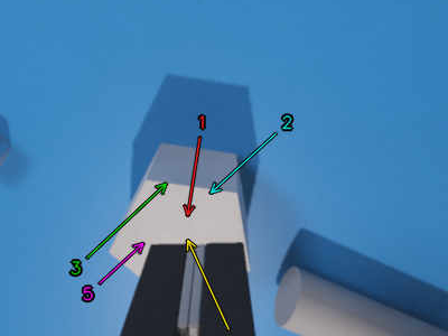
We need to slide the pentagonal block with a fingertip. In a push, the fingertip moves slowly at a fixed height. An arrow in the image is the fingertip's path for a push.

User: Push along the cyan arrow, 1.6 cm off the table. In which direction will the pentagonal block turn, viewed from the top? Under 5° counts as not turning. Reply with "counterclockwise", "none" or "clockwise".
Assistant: none
